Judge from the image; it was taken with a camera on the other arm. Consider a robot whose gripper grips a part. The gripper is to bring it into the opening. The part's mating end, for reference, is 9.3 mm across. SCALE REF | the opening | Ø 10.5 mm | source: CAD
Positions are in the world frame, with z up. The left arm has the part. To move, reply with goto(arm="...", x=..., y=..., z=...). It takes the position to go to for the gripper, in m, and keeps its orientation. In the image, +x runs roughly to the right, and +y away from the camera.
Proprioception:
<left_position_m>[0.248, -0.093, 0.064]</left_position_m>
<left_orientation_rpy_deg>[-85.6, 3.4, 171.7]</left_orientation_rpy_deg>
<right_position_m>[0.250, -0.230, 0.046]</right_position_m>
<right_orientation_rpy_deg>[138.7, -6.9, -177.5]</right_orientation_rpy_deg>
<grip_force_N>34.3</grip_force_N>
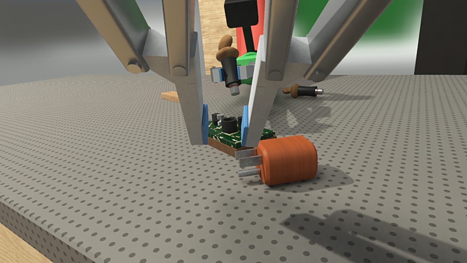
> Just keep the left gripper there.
goto(arm="left", x=0.248, y=-0.093, z=0.064)
